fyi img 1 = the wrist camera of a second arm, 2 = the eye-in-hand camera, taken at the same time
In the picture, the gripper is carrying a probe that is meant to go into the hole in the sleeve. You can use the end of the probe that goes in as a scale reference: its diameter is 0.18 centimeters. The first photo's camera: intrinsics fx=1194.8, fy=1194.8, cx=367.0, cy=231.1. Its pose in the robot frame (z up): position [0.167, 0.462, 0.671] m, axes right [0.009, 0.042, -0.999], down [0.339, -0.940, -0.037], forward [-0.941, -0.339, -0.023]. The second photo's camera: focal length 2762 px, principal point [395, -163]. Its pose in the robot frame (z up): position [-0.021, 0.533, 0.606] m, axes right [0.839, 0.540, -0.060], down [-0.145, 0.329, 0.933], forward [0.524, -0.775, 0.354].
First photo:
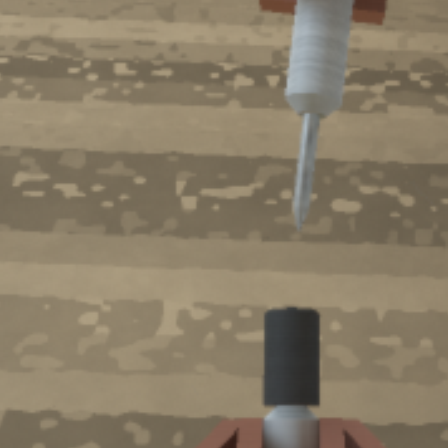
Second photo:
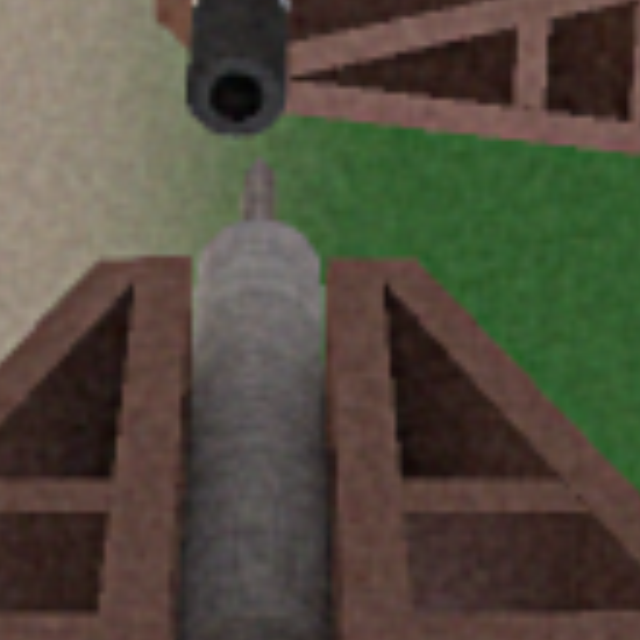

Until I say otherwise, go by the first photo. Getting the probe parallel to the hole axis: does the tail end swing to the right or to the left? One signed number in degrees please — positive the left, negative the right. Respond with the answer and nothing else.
+6

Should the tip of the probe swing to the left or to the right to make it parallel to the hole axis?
right

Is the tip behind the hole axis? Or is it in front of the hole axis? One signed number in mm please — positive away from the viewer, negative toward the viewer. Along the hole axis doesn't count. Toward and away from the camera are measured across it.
-1

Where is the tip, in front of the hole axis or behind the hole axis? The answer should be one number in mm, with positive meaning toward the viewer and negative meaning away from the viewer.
+1
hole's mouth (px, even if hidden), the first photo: [292, 310]
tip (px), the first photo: [298, 231]
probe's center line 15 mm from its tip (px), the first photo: [314, 94]
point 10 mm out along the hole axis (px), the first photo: [293, 217]
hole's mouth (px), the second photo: [236, 96]
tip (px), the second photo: [260, 160]
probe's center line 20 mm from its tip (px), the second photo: [258, 330]
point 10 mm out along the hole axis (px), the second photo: [232, 185]
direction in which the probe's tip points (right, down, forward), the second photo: [-0.04, -0.29, 0.96]
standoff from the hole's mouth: 8 mm
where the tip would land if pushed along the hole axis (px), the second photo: [261, 88]
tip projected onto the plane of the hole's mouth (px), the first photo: [297, 308]
